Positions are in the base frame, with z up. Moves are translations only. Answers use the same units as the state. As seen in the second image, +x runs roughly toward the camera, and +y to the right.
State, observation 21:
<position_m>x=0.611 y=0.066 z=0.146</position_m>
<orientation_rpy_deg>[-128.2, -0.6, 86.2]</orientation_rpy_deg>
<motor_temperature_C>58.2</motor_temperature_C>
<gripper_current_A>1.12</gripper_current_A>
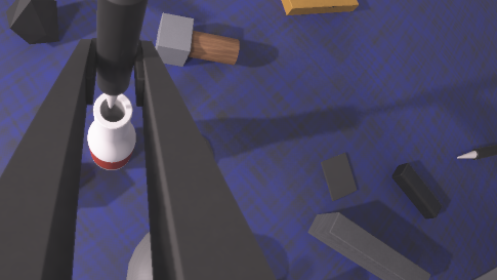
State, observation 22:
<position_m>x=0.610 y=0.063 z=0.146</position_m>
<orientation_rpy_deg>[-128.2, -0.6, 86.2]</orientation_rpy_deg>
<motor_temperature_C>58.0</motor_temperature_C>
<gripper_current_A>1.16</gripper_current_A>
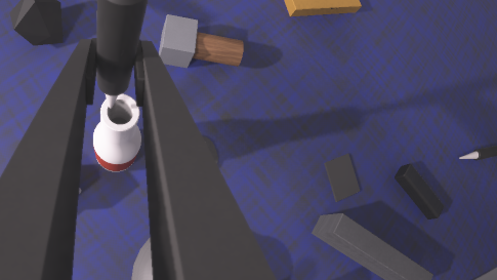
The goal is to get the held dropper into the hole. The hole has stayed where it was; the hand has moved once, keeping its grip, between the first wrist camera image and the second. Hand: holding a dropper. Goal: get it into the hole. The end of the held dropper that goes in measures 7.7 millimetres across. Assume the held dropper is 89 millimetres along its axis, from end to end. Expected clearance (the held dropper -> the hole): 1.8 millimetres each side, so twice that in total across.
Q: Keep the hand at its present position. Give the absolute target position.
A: x=0.610 y=0.063 z=0.146
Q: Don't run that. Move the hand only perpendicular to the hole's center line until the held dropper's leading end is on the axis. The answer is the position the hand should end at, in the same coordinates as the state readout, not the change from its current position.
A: x=0.612 y=0.067 z=0.146
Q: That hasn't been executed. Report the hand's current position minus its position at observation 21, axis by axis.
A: x=-0.001 y=-0.003 z=0.000
